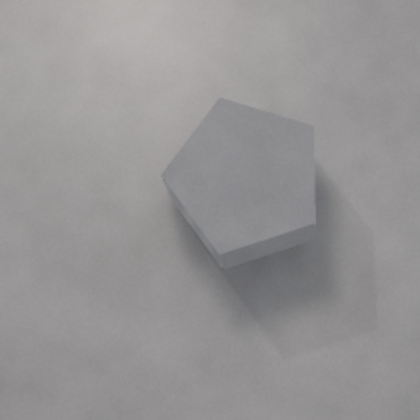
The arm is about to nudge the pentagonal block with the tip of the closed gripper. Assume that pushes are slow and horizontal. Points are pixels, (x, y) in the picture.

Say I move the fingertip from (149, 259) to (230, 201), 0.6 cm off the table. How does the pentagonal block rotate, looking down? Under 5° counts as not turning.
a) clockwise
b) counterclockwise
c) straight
c
